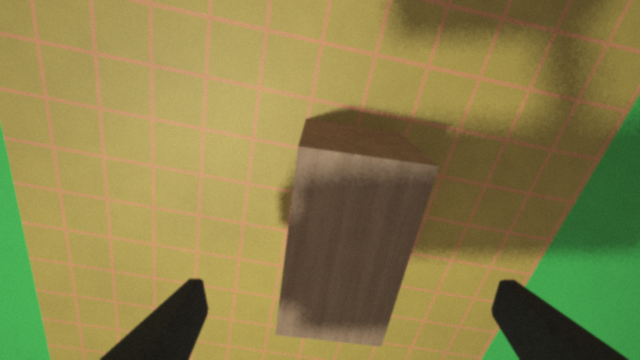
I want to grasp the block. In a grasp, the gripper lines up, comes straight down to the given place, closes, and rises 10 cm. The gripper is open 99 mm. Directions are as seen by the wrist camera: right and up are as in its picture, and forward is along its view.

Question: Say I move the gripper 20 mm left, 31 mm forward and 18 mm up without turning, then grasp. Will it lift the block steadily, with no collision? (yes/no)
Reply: yes

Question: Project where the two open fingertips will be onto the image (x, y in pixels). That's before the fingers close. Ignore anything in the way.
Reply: (188, 226) and (408, 227)
